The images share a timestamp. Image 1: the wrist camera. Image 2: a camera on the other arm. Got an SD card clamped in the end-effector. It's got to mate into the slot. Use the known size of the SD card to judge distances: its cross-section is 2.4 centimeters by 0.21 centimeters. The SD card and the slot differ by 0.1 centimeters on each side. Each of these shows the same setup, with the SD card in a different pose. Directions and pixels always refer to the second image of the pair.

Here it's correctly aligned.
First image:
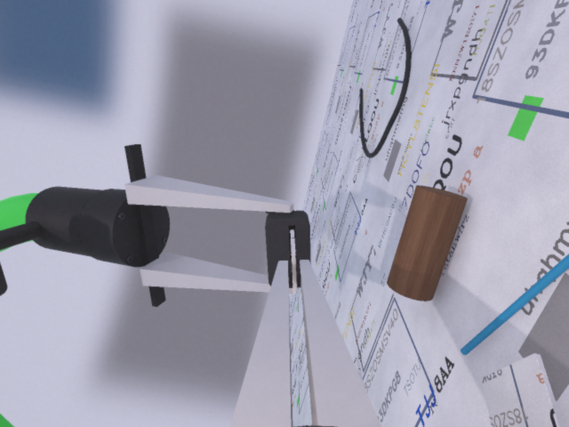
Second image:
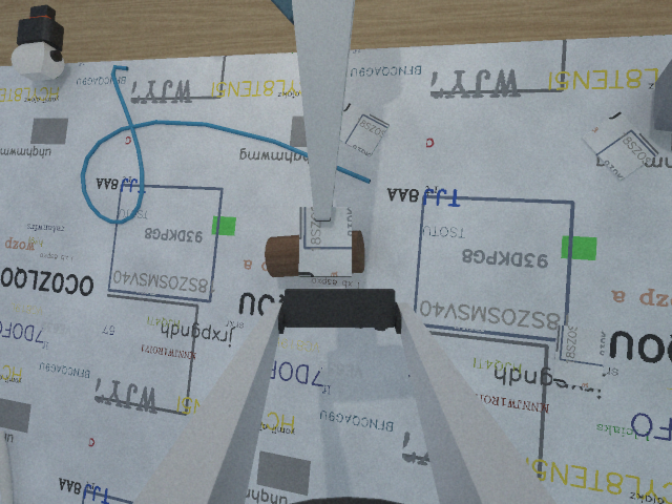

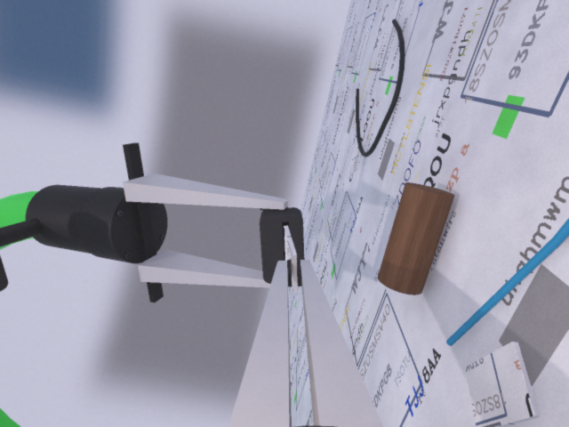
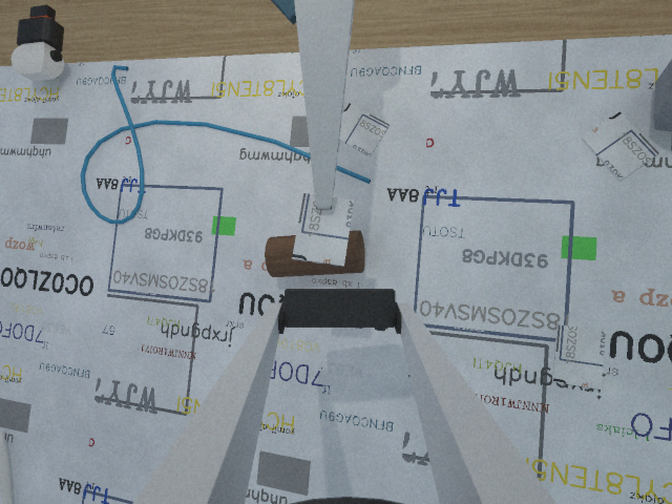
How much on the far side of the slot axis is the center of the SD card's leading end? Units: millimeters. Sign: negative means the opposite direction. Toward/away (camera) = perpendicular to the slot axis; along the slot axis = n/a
0.3

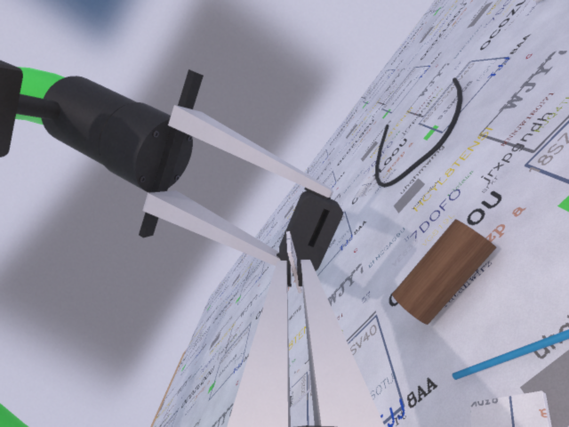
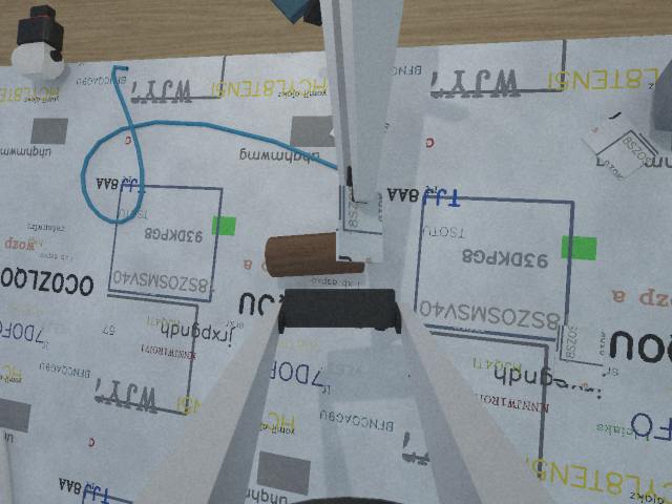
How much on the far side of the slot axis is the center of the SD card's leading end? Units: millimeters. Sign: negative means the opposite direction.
-11.5
